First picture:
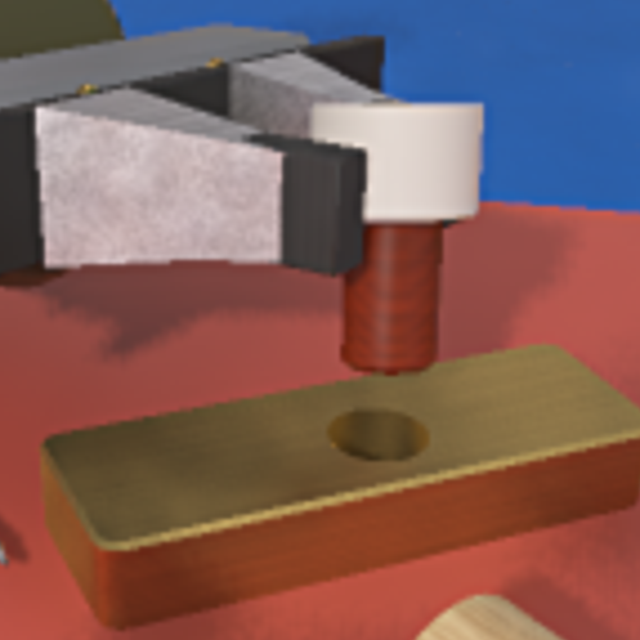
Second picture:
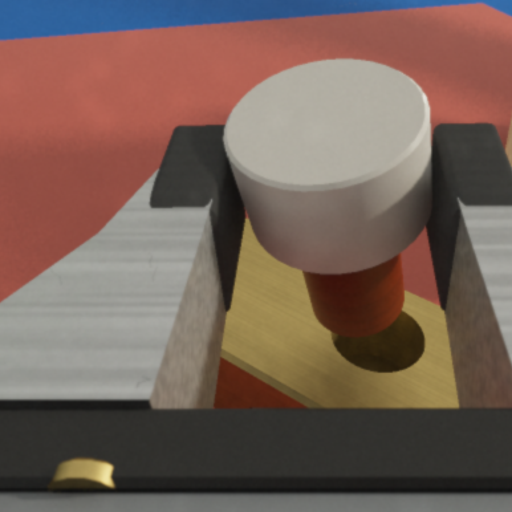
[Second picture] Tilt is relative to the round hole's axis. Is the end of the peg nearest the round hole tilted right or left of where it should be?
right

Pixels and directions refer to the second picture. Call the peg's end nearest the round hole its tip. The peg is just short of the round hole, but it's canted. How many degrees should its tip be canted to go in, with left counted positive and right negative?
+11°

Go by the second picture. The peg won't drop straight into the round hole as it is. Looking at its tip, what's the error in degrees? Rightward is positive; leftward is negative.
+11°

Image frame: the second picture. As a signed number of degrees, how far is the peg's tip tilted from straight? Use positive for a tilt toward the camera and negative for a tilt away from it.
-14°

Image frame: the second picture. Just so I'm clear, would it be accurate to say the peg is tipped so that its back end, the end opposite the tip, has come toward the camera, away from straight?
Yes

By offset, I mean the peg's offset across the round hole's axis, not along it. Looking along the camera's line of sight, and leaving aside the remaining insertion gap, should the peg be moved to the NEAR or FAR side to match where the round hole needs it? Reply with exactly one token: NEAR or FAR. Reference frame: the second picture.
FAR

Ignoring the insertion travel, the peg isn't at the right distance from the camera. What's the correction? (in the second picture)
Move it farther from the camera.

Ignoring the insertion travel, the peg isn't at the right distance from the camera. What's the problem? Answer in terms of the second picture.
It's too close to the camera.

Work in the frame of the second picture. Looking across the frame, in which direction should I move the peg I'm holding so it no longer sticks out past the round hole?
To the right.

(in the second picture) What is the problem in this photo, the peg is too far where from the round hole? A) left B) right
A
